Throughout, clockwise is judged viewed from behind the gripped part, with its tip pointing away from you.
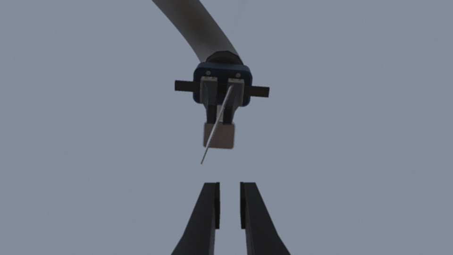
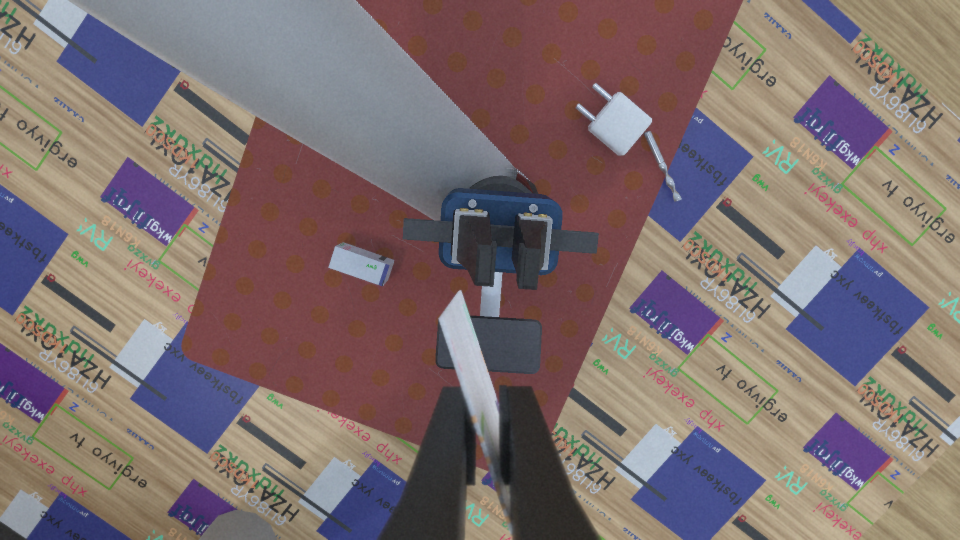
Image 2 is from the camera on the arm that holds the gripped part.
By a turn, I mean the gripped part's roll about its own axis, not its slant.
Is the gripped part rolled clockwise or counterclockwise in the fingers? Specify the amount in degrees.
Counterclockwise, 18°

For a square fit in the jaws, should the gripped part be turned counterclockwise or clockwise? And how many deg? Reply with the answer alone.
Clockwise, 18°
